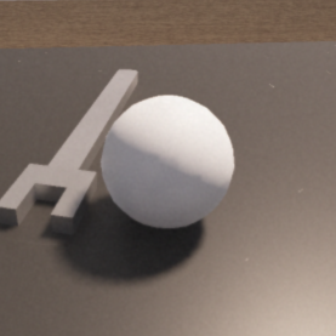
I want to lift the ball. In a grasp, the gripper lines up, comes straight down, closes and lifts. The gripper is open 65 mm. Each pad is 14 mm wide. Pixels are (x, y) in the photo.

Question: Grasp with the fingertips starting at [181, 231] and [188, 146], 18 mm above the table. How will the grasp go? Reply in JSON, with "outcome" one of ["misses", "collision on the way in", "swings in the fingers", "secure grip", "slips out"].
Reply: {"outcome": "secure grip"}
